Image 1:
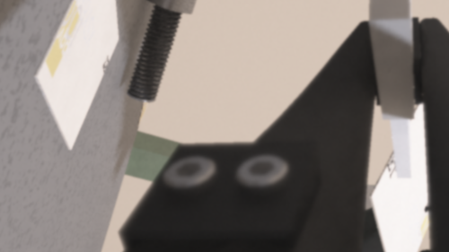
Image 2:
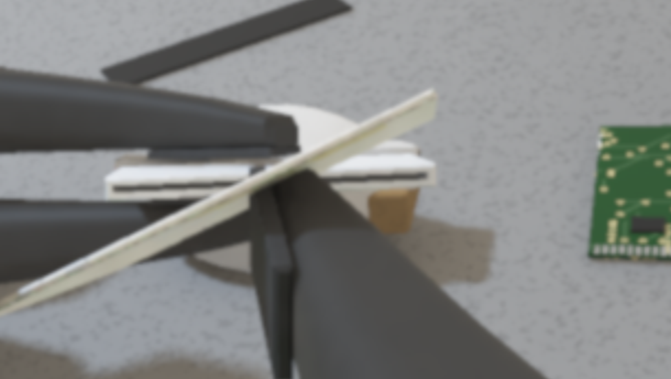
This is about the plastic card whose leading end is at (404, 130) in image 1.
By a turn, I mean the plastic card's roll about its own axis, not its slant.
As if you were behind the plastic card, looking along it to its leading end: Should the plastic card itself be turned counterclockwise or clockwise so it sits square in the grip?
clockwise
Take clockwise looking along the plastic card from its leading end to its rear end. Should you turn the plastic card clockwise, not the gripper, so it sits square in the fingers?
no
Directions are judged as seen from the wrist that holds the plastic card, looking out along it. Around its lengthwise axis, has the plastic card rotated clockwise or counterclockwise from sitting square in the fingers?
counterclockwise
